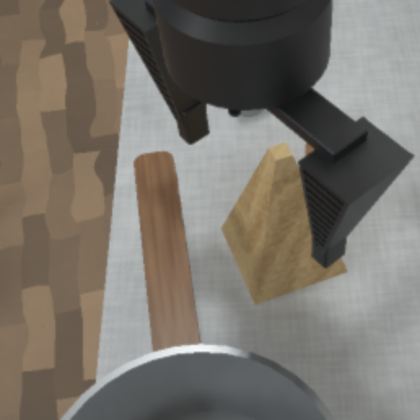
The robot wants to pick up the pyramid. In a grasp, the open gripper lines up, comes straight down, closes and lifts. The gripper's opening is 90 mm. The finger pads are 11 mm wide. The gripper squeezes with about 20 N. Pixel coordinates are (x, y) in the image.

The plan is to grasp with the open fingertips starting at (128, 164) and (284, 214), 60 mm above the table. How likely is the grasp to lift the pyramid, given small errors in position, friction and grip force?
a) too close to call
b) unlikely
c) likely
b
